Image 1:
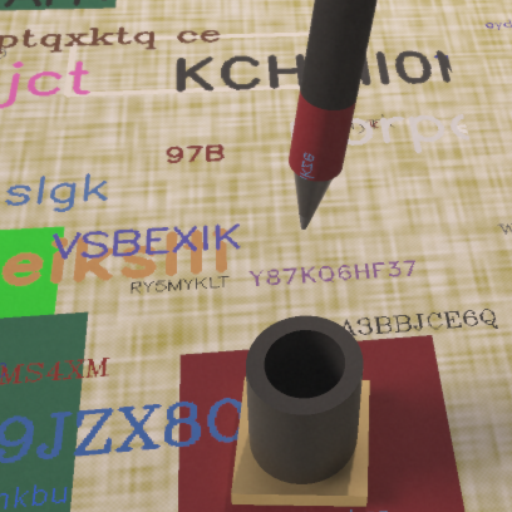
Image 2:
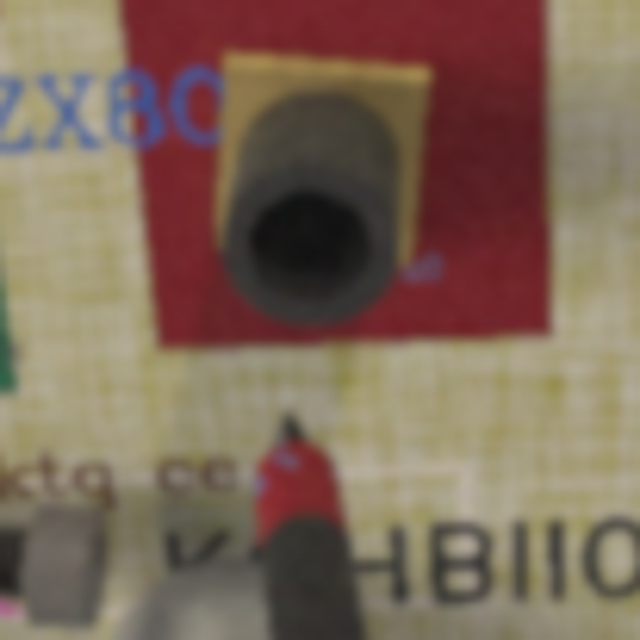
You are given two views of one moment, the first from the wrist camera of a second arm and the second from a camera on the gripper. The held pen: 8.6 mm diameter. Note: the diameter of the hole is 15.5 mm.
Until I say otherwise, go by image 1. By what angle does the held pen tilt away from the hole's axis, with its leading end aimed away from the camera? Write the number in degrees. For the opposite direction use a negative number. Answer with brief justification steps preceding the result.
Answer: If it were straight, the held pen would be seen about 41° from end-on
It's seen about 45° from end-on
Its tail end leans 45 - 41 = 4° away from the camera, so its leading end points towards the camera
=> -4

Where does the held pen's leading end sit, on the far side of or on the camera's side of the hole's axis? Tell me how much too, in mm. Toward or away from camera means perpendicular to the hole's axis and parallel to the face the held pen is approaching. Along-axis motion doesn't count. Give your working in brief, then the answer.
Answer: Image 1: leading end at (303, 228), hole at (304, 363)
Image 2: leading end at (286, 411), hole at (310, 247)
Let g be the gap along the axis, d the offset away from image 1's camera, and s the offset to the right in image 1
s ≈ -0.6 mm
In image 1 it looks 21.9 mm out along the axis: 0.56 g + 0.83 d = 21.9
In image 2 it looks 17.7 mm out along the axis: 0.43 g - 0.9 d - 0.08 s = 17.7
Solving: g = 39.9 mm, d = -0.5 mm
=> 0.5 mm to the camera's side

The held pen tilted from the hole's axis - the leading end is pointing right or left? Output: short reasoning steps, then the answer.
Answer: Leading end at (303, 228)
30 mm back along its center line: (329, 88)
If it were straight, that would be at (305, 93)
The difference has a component of 24.2 px right
At about 6.79 px/mm, that's 24.2 / 6.79 = 3.6 mm
Its tail end leans asin(3.6 / 30) = 7° that way, so its leading end points left
=> left
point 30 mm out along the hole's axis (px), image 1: (306, 263)
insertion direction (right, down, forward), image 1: [-0.09, 0.73, 0.68]
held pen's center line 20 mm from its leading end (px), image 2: (299, 504)
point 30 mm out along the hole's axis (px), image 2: (297, 361)
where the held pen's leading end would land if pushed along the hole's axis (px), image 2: (305, 251)
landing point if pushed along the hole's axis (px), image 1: (301, 366)

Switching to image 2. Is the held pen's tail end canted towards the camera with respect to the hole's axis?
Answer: yes

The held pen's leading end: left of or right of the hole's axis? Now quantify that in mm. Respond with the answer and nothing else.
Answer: 0.5 mm left

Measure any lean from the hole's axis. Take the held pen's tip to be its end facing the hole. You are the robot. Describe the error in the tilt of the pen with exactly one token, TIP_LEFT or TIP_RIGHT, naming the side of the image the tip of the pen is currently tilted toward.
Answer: TIP_LEFT

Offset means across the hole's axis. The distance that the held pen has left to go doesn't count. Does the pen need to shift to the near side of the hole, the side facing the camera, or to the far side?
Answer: near

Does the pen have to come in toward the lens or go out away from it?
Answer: in
